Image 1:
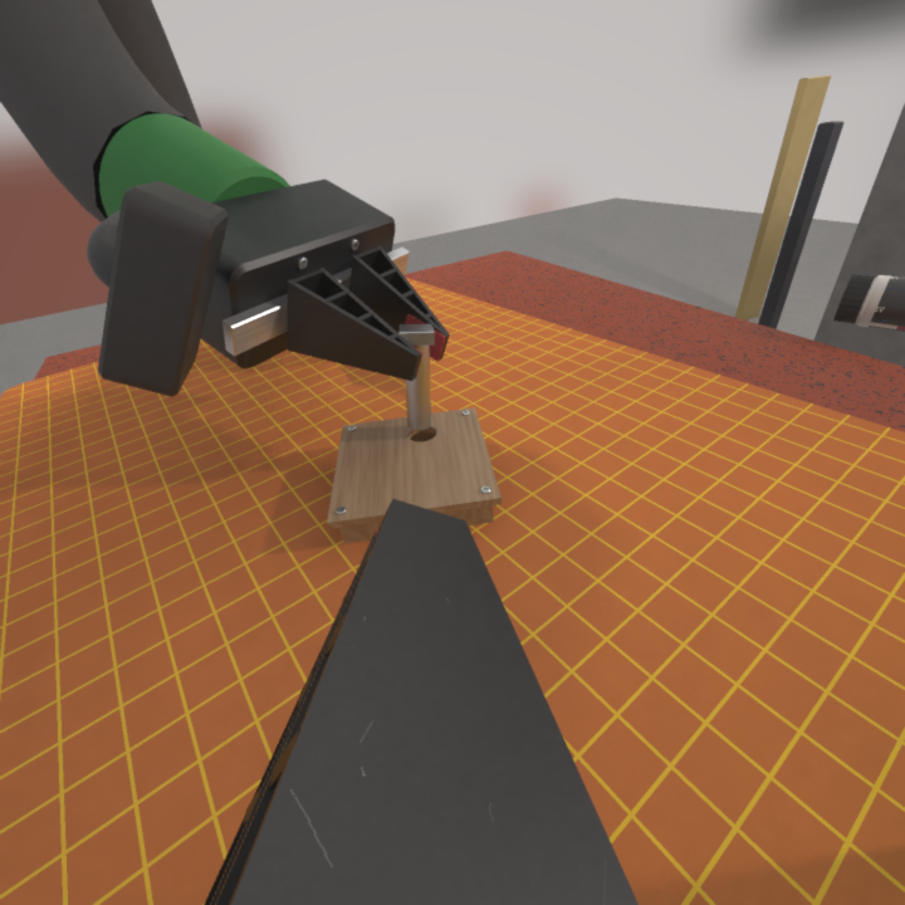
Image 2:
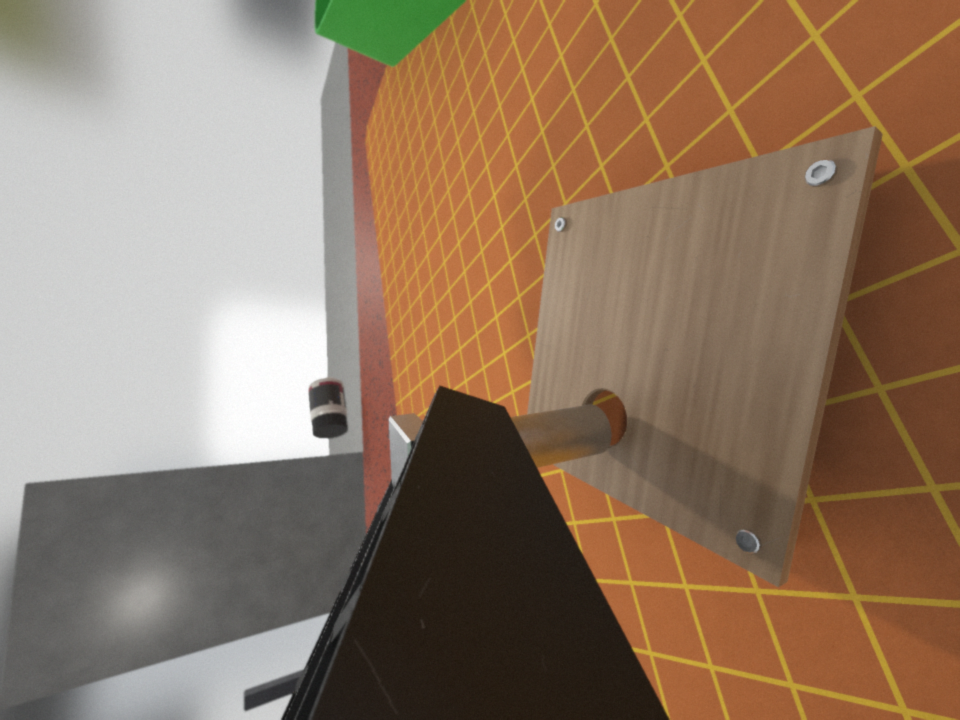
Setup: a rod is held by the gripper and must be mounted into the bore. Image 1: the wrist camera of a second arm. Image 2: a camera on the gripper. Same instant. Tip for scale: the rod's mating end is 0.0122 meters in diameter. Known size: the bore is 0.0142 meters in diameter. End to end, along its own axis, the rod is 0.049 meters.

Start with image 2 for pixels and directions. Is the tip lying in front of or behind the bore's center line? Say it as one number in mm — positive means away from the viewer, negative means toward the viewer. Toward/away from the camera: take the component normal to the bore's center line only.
-0.1
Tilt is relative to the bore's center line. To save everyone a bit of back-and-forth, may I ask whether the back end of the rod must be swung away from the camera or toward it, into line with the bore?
Toward
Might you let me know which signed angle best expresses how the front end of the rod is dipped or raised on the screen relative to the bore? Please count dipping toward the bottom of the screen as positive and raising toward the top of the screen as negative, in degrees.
-5°
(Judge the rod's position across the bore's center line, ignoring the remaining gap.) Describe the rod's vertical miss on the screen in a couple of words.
Too far down
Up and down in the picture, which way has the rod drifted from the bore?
Down
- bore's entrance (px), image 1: (422, 433)
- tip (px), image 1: (419, 424)
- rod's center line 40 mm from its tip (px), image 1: (416, 346)
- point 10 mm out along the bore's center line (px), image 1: (419, 416)
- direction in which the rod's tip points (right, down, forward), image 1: [0.00, 0.88, 0.47]
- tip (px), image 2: (593, 429)
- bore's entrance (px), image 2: (602, 417)
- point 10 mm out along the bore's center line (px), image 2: (573, 419)
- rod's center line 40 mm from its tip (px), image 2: (440, 458)
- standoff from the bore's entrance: 3.8 mm
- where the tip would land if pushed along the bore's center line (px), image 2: (604, 428)
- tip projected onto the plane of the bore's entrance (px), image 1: (420, 431)
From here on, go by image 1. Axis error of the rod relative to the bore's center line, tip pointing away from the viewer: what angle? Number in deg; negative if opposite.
-7
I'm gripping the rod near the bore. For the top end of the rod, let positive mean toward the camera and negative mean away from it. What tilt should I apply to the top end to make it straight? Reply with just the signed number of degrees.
7
